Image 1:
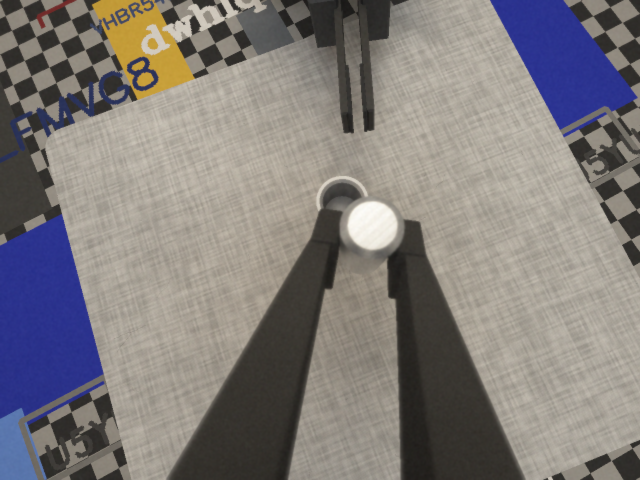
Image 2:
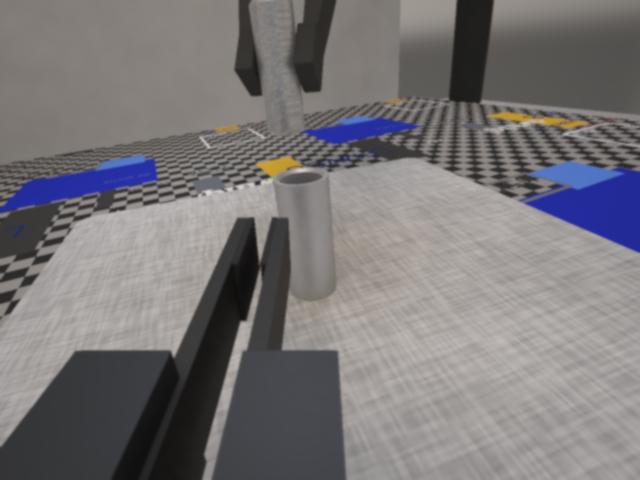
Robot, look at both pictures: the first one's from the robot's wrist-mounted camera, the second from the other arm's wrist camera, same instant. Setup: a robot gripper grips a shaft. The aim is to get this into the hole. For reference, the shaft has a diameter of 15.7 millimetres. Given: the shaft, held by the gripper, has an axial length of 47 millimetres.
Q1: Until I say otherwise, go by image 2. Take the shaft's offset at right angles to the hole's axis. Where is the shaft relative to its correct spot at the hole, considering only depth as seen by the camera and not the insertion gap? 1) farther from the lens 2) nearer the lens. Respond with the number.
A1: 1

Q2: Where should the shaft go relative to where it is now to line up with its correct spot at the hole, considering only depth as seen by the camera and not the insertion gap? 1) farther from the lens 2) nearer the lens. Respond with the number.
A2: 2
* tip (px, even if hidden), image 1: (361, 253)
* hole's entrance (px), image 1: (342, 200)
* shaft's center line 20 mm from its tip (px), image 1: (365, 244)
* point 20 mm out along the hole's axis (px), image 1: (342, 184)
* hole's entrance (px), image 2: (300, 175)
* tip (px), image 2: (287, 132)
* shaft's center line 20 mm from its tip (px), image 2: (280, 80)
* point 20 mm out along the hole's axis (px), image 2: (294, 120)
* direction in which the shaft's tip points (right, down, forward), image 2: [0.08, 0.87, 0.49]
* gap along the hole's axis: 11.4 mm
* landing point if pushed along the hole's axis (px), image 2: (290, 159)
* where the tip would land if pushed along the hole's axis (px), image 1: (360, 257)

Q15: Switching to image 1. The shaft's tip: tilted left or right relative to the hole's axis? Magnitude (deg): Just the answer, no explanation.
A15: 0°
